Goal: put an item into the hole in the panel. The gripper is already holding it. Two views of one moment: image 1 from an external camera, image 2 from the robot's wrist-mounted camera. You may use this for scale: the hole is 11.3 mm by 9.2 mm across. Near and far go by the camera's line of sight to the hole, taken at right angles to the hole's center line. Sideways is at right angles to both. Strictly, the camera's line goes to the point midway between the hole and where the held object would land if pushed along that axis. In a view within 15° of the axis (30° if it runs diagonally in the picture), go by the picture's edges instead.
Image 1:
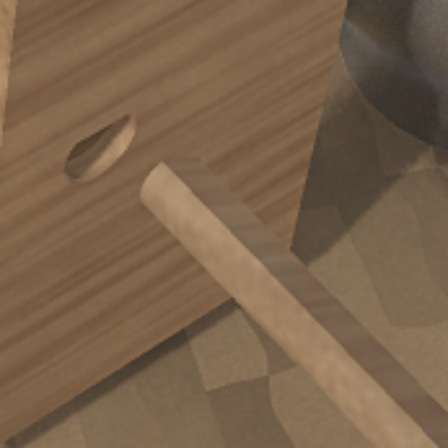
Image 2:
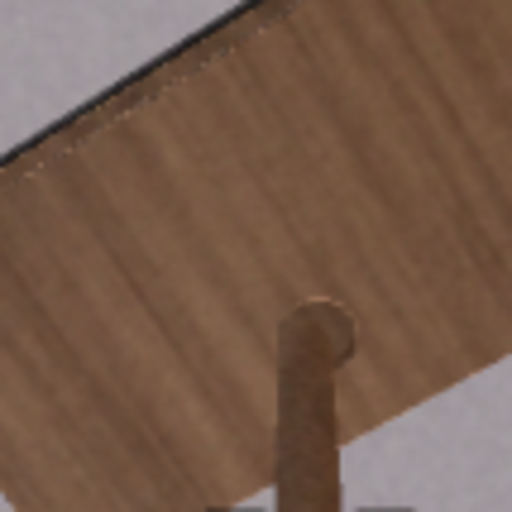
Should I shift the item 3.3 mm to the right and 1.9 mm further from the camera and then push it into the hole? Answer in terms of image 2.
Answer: Not yet. Roll the item 31° anticlockwise, as seen from its rear end. Then make that move, and slide it straight in.
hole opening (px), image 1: [100, 147]
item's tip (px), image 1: [170, 176]
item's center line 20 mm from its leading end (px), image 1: [268, 278]
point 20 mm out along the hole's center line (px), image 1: [198, 246]
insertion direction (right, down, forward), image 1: [-0.65, -0.60, 0.46]
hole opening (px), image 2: [319, 336]
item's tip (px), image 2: [297, 349]
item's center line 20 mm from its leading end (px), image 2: [298, 406]
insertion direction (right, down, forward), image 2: [0.05, -0.32, 0.95]
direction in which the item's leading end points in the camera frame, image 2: [0.04, -0.34, 0.94]
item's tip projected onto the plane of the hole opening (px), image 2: [298, 325]
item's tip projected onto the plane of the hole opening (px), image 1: [121, 127]
